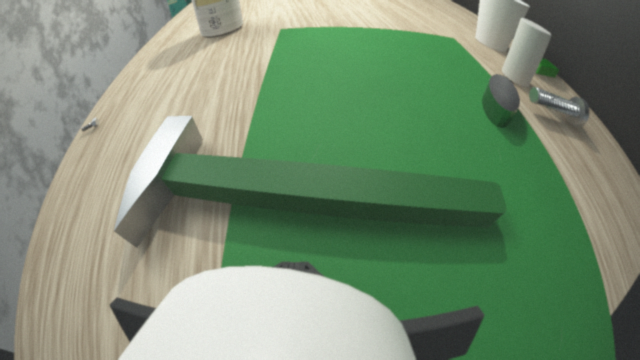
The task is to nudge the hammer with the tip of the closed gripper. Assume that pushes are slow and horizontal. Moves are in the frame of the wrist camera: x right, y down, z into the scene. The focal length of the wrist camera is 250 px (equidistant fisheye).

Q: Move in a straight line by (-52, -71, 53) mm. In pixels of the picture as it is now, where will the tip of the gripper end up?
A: (229, 135)

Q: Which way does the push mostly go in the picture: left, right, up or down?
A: up

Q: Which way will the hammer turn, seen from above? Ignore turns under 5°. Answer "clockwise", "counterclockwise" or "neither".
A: counterclockwise

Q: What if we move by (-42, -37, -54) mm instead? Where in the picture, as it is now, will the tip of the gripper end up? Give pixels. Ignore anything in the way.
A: (133, 191)

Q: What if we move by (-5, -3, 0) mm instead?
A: (284, 259)
